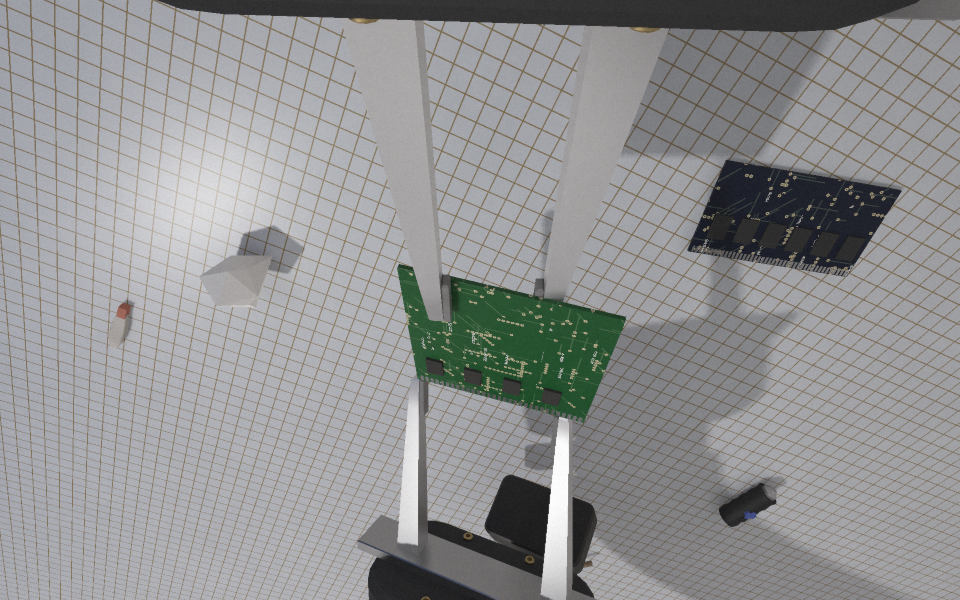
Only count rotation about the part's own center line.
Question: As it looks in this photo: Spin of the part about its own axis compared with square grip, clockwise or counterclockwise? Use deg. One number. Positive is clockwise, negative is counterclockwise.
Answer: 13

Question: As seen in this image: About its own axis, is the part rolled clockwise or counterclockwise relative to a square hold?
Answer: clockwise
